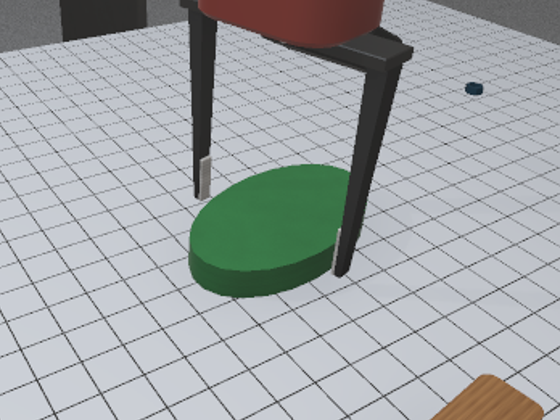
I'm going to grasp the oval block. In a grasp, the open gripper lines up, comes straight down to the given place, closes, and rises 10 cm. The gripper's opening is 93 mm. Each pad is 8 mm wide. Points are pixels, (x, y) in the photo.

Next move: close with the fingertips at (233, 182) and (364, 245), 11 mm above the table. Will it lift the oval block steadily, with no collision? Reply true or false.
true
